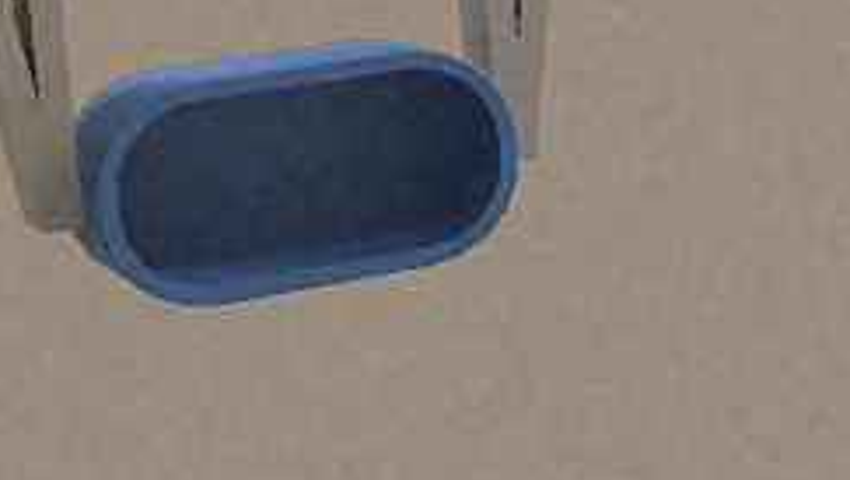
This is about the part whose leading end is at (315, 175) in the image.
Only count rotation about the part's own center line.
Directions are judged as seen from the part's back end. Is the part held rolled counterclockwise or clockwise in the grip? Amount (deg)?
clockwise, 1.1°
